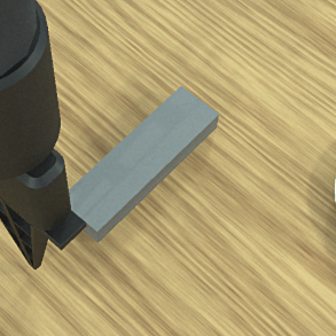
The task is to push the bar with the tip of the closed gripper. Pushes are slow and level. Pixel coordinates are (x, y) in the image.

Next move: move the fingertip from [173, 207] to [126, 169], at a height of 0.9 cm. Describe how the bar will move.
It slides, and turns clockwise by about 20° (seen from above).
